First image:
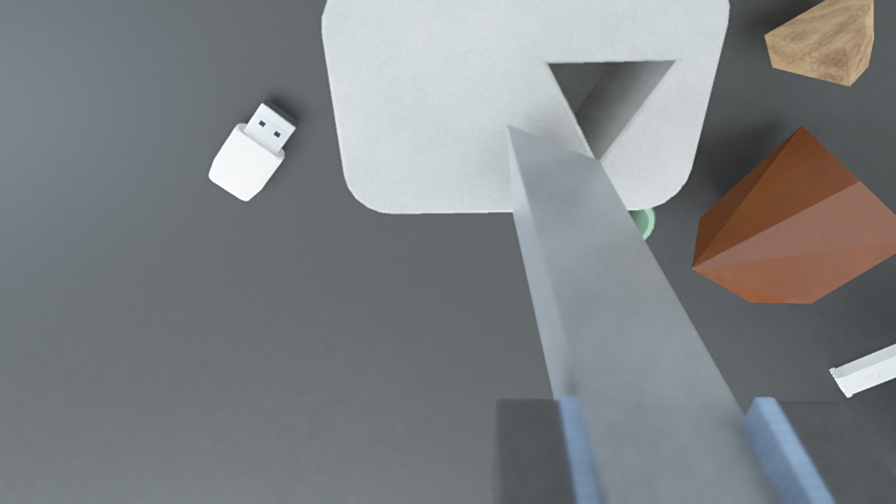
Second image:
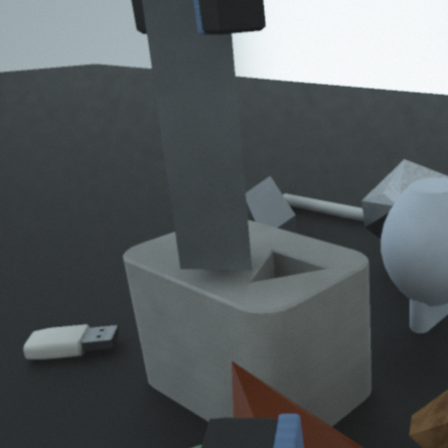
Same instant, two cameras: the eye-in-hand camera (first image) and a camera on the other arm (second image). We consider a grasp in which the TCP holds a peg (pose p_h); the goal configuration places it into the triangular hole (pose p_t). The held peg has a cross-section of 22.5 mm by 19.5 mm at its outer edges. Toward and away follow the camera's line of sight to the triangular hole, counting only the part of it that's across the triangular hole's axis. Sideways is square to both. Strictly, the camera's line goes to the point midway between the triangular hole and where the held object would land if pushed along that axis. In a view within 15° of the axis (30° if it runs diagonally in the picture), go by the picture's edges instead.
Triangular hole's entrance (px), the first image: (607, 99)
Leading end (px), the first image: (539, 168)
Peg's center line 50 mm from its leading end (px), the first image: (593, 323)
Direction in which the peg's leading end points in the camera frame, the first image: [-0.02, -0.57, 0.82]
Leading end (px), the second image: (221, 260)
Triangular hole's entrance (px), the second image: (283, 265)
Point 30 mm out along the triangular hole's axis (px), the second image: (275, 176)
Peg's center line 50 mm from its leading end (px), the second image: (204, 101)
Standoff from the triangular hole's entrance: 3.4 mm
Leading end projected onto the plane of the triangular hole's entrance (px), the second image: (222, 270)
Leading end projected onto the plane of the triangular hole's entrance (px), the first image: (537, 161)
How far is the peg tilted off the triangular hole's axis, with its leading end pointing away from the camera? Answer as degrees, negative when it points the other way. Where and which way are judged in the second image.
+2
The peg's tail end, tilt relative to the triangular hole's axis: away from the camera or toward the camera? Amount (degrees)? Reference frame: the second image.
Toward, 2°
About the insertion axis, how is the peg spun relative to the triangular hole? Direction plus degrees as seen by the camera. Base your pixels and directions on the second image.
CW 24°
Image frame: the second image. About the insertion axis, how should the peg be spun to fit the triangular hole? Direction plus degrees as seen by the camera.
CCW 24°
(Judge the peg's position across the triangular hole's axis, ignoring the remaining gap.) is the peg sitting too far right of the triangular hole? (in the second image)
no
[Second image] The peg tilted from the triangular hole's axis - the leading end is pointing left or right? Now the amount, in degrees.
Left, 1°
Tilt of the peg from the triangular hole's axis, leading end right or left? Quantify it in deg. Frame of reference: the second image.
Left, 1°
